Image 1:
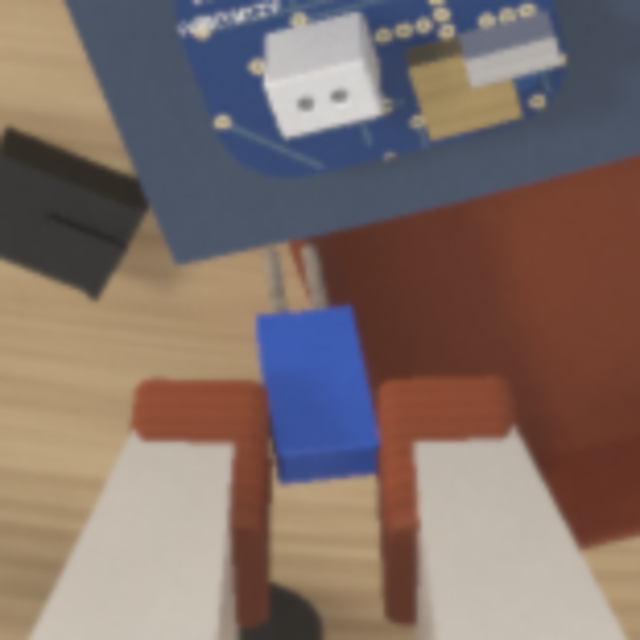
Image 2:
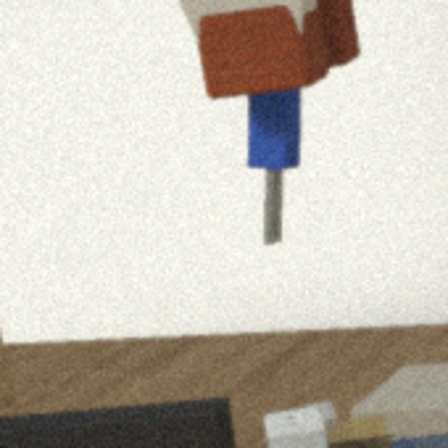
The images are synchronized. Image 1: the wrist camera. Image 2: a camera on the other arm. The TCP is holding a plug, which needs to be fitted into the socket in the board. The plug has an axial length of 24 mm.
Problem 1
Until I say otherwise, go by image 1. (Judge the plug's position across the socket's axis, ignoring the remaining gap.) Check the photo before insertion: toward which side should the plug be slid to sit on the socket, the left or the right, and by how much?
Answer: The right, 3.4 mm
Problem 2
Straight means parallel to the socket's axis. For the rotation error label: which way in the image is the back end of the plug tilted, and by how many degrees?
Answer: Right, 7°
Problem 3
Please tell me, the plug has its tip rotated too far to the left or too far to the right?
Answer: Too far to the left.
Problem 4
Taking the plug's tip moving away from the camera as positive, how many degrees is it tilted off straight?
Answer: -8°
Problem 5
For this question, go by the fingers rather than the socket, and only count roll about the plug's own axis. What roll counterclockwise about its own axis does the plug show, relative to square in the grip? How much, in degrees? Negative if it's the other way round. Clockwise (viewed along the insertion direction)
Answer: -1
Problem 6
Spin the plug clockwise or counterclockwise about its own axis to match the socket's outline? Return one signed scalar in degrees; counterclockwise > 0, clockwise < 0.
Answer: 16
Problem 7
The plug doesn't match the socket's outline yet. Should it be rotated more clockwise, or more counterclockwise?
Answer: It should be rotated more counterclockwise.
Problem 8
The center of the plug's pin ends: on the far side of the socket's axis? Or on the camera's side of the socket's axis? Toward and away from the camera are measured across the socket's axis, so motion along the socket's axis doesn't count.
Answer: Far side
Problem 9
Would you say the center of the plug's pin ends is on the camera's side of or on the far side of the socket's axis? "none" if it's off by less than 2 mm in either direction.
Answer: none
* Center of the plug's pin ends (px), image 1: [289, 252]
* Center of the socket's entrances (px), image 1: [324, 101]
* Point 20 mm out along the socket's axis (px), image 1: [327, 222]
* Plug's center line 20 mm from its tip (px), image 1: [321, 425]
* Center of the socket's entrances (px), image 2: [294, 419]
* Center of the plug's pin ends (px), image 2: [272, 243]
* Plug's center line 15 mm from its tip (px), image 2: [275, 116]
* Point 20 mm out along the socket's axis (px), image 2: [271, 260]
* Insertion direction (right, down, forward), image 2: [0.10, 0.96, 0.26]
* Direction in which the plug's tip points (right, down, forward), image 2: [-0.04, 0.99, 0.15]
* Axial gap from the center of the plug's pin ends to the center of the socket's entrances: 0.0227 m
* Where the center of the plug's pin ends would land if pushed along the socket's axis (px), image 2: [298, 426]
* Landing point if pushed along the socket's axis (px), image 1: [290, 112]
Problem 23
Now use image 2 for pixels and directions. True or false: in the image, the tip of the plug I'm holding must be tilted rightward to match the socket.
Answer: True
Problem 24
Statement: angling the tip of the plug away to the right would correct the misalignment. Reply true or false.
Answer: true
